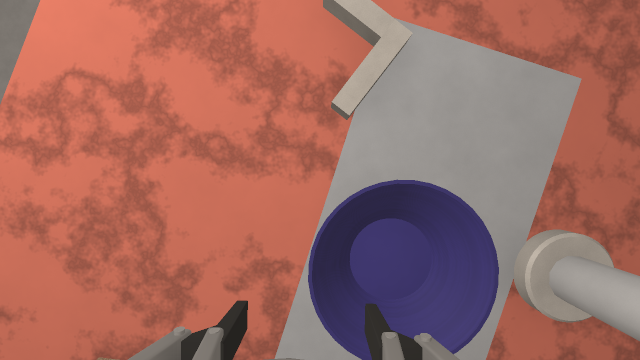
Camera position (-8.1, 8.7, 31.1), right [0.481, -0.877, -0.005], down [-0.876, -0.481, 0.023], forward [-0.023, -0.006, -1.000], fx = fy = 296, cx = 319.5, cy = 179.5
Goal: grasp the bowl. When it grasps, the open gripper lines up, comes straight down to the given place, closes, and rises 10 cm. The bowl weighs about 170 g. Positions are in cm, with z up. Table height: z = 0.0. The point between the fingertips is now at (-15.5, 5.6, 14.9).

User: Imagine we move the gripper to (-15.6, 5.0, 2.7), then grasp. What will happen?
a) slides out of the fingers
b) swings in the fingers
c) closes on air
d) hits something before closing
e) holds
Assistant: b

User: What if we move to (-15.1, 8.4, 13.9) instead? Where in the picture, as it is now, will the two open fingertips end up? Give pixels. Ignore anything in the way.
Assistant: (212, 278) and (323, 281)

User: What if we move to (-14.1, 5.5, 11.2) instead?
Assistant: (272, 271) and (368, 273)
